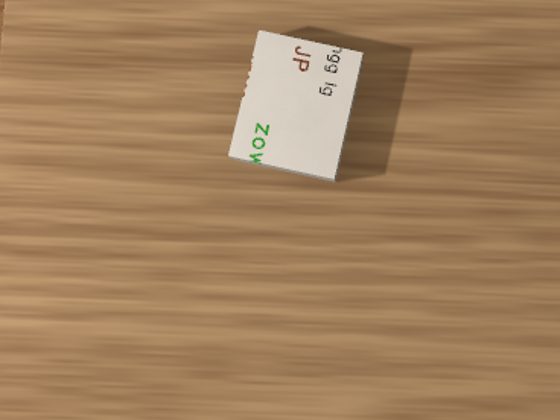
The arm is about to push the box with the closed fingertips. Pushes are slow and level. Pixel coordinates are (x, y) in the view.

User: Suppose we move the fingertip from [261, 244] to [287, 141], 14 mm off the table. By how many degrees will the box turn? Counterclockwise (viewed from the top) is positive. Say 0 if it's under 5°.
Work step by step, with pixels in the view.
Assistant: In the view, it goes mostly up.
The center of mass is at [297, 106].
The push's line passes through the center of mass.
Pushing up, through the center of mass, slides it with almost no turn.
Answer: 0
